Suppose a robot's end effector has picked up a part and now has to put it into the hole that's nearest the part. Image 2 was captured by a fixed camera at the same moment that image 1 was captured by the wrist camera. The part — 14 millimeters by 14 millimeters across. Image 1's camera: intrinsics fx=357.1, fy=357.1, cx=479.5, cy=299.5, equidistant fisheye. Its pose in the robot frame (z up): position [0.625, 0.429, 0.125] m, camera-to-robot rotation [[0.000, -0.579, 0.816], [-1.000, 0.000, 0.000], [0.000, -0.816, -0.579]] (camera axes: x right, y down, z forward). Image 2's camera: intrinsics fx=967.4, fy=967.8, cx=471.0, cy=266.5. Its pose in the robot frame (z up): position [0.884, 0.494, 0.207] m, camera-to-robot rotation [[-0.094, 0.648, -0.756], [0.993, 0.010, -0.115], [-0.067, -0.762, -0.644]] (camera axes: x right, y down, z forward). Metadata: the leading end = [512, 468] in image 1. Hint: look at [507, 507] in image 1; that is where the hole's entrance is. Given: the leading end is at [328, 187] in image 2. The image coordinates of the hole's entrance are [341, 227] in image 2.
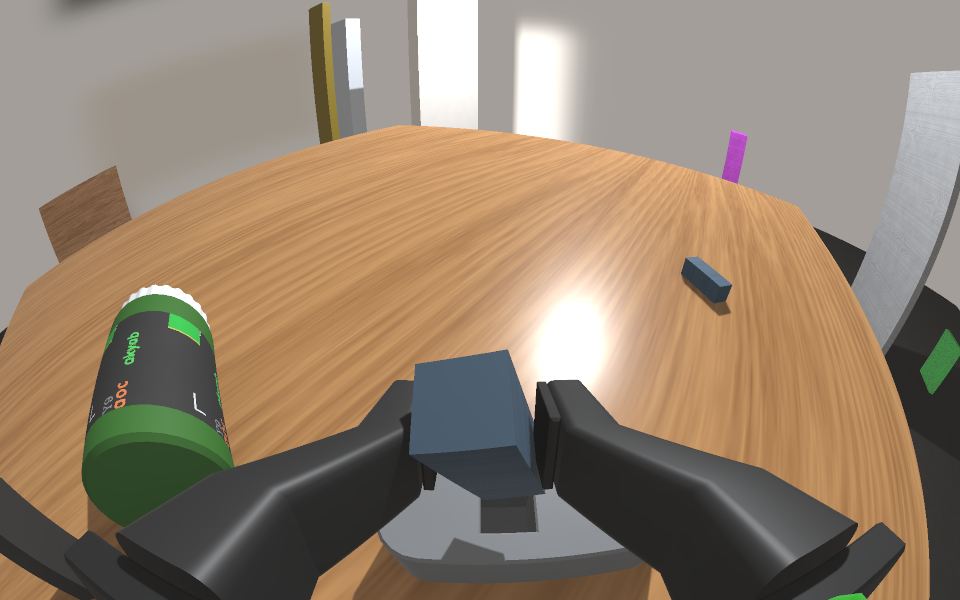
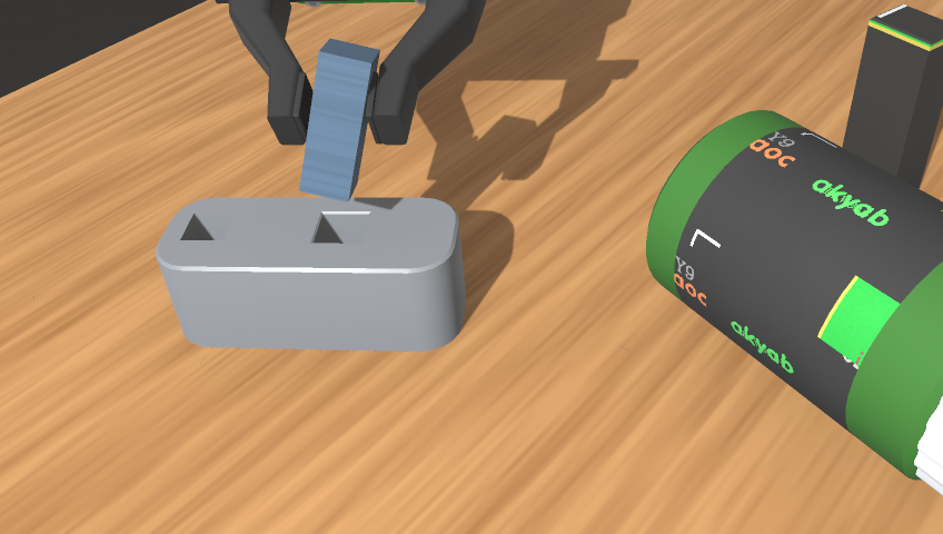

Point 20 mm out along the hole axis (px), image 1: [513, 475]
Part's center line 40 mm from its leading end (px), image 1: [460, 402]
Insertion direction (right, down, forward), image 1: [0.00, 0.82, 0.58]
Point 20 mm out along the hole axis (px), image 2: [330, 171]
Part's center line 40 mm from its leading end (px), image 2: [350, 51]
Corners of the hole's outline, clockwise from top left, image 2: [322, 212], [368, 212], [360, 242], [312, 242]
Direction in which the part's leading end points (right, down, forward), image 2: [-0.21, 0.87, 0.46]
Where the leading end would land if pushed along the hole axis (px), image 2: [338, 234]
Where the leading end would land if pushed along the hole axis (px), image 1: [507, 496]

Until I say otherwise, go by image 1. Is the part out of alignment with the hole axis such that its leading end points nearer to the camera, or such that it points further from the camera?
Further

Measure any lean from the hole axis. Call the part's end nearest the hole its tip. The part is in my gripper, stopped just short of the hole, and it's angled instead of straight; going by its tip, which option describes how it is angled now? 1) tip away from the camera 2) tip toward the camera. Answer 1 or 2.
1

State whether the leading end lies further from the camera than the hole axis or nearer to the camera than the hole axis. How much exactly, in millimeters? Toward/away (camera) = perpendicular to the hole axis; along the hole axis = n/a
Further, 3 mm

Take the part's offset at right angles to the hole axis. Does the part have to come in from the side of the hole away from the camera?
Yes

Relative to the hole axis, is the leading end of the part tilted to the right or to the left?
Right

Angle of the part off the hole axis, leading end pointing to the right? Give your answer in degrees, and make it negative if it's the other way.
11.6

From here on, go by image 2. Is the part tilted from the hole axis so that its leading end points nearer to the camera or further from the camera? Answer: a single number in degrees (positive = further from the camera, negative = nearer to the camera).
-8.8

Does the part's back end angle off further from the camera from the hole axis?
Yes

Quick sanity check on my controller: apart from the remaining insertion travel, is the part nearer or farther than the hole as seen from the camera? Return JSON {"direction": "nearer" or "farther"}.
{"direction": "nearer"}

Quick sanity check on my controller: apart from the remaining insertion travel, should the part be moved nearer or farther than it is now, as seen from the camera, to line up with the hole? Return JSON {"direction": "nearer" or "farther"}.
{"direction": "farther"}
